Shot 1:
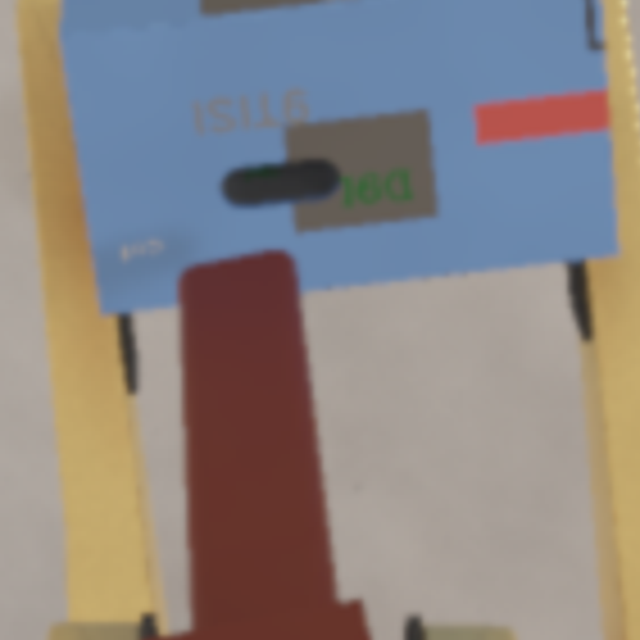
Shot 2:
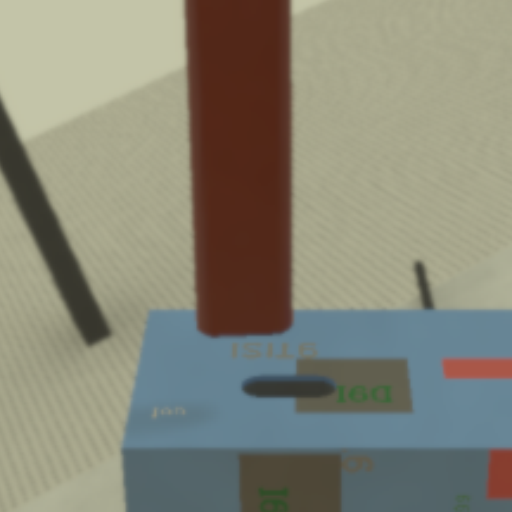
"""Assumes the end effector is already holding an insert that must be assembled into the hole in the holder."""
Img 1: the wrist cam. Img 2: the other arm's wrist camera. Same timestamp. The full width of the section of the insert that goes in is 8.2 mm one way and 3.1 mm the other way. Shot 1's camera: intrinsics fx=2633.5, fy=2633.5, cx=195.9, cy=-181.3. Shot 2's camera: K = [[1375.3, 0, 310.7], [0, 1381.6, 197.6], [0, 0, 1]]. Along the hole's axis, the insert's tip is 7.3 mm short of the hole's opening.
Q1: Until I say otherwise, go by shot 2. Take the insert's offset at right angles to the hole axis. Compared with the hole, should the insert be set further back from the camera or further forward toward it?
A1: Further back
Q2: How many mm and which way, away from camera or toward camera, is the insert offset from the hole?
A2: 2 mm toward the camera.
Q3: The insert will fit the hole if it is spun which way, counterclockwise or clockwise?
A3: clockwise
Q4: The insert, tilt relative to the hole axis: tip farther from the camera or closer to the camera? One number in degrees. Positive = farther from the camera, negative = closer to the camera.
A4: -2
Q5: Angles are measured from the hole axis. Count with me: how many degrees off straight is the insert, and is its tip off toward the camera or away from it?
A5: 2 degrees, toward the camera.
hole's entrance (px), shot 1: [280, 183]
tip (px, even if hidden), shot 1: [237, 272]
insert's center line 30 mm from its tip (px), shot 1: [258, 529]
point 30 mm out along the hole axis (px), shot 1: [309, 428]
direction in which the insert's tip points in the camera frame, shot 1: [-0.03, -0.33, 0.94]
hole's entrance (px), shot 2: [288, 386]
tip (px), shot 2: [245, 330]
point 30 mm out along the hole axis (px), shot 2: [286, 69]
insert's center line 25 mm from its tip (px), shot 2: [238, 49]
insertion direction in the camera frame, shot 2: [0.00, 0.89, 0.45]
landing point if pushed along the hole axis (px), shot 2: [246, 401]
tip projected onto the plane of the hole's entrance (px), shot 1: [232, 219]
